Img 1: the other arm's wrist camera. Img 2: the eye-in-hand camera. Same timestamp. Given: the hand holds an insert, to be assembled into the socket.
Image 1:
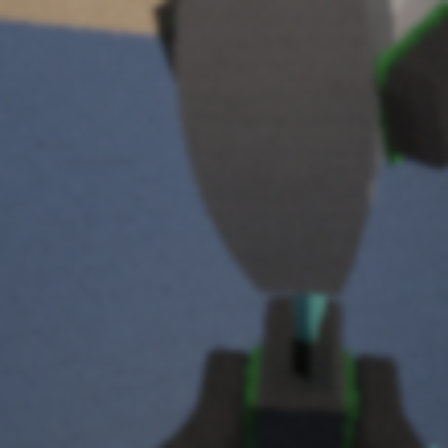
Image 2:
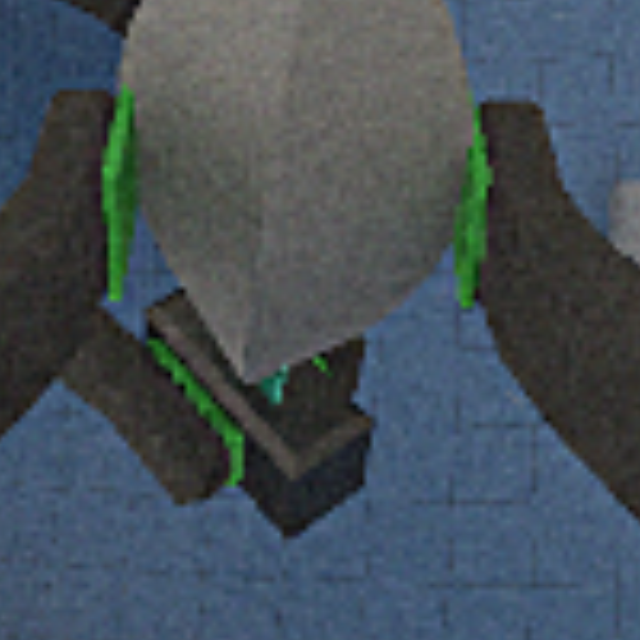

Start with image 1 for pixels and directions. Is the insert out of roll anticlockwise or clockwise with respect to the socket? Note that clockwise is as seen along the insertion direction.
Clockwise
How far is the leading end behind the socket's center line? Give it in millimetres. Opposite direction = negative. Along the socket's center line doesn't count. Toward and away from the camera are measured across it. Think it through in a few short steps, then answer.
Image 1: leading end at (310, 322), socket at (300, 353)
Image 2: leading end at (256, 362), socket at (239, 338)
Let g be the gap along the axis, d the offset away from image 1's camera, and s the offset to the right in image 1
s ≈ 1.3 mm
In image 1 it looks 5.1 mm out along the axis: 0.84 g + 0.54 d = 5.1
In image 2 it looks -3.0 mm out along the axis: 0.5 g - 0.69 d - 0.52 s = -3.0
Solving: g = 2.7 mm, d = 5.3 mm
Answer: 5.3
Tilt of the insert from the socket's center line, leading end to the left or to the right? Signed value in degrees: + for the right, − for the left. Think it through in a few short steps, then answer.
Leading end at (310, 322)
30 mm back along its center line: (299, 143)
If it were straight, that would be at (319, 142)
The difference has a component of 19.7 px to the left
At about 6.93 px/mm, that's 19.7 / 6.93 = 2.8 mm
Its back end leans asin(2.8 / 30) = 5° that way, so its leading end points to the right
Answer: 5
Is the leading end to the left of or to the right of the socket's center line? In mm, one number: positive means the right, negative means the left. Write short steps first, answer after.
Leading end at (310, 322), socket at (300, 353)
Gap along the axis ≈ 2.7 mm
Pushed straight in, it lands at (309, 336)
Its miss has a component of 8.5 px to the right
Scale that way ≈ 6.43 px/mm
Offset = 8.5 / 6.43 = 1.3 mm
Answer: 1.3
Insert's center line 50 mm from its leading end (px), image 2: (296, 98)
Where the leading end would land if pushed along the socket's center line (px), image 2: (256, 372)
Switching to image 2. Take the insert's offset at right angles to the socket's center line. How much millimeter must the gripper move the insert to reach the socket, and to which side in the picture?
2.2 mm to the left
